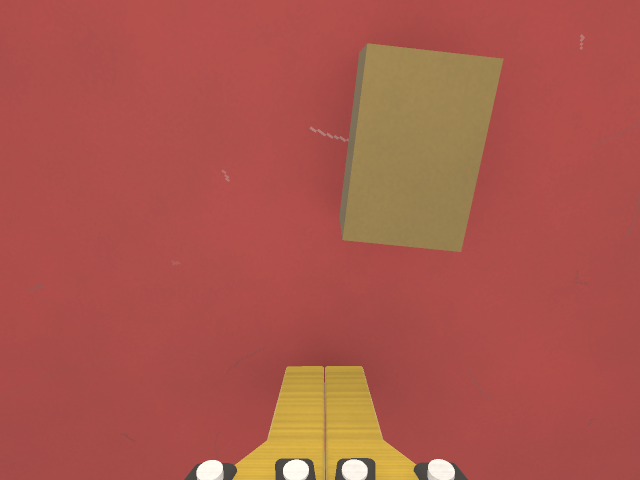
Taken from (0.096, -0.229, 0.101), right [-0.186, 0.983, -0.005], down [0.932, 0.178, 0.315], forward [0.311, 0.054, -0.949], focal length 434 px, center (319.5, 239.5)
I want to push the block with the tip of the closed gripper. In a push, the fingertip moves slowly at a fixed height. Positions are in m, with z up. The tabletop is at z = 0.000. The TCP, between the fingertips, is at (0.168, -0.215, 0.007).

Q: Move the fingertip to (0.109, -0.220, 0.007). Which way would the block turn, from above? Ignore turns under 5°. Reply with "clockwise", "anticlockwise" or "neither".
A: clockwise

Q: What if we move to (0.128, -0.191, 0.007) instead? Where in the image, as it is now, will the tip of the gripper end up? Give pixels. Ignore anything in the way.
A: (459, 270)
